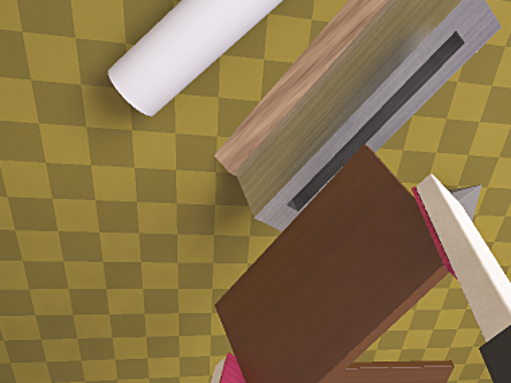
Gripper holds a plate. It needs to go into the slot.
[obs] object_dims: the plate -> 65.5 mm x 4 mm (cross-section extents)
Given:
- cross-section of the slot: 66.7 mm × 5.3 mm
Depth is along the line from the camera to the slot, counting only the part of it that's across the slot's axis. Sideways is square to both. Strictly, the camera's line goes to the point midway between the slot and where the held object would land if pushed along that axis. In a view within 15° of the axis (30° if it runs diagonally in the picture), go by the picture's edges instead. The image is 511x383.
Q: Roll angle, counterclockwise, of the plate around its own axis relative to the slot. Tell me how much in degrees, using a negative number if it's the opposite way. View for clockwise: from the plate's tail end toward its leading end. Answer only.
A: -1.8
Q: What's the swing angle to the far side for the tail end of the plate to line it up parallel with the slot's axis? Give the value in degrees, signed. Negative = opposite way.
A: 1.2
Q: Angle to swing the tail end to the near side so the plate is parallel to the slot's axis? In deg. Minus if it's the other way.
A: -1.2
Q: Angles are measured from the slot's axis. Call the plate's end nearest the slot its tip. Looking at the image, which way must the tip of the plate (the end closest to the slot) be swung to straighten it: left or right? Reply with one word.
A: right
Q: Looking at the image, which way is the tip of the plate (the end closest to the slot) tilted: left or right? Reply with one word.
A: left
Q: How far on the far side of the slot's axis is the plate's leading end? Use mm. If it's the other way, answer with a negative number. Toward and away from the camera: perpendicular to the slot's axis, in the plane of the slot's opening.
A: 8.2
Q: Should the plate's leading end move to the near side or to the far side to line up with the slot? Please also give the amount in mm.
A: 8.2 mm to the near side
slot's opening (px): [370, 128]
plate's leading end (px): [289, 230]
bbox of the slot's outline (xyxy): [286, 30, 465, 211]
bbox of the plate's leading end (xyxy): [214, 142, 372, 307]
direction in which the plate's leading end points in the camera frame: [-0.43, -0.66, 0.61]
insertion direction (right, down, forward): [-0.37, -0.72, 0.59]
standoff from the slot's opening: 10.3 mm
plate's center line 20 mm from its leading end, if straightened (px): [313, 281]
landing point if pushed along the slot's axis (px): [278, 207]
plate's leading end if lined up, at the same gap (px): [385, 150]
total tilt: 4.6°
